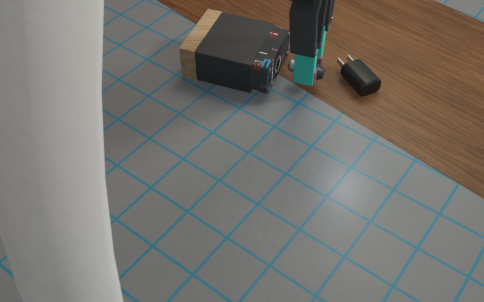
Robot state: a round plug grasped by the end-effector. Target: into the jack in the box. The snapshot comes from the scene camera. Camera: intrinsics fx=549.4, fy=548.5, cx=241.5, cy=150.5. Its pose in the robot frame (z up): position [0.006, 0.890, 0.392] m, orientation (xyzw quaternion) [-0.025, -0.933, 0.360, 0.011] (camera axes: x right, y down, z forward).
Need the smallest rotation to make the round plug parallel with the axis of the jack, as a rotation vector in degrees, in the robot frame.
[0, 1, 1]
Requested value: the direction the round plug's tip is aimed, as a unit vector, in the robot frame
[0.91, -0.42, 0.02]
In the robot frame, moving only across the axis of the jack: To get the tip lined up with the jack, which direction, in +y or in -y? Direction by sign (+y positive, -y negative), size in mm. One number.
-1.7
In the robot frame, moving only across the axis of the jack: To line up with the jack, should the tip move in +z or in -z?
-z
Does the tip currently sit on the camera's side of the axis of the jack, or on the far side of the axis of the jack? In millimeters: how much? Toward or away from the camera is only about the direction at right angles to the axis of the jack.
Hard to tell from this view: somewhere between 16.0 mm to the camera's side and 6.0 mm to the far side. A closer look or another angle would help.
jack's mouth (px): [277, 64]
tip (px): [289, 64]
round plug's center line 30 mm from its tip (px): [316, 71]
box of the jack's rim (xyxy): [276, 58, 279, 70]
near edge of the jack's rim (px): [276, 63]
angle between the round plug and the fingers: 91°
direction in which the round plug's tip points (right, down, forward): [-0.93, -0.29, 0.23]
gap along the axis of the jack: 12.8 mm
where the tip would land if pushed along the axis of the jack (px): [277, 61]
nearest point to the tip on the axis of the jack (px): [289, 66]
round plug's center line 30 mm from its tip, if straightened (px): [316, 71]
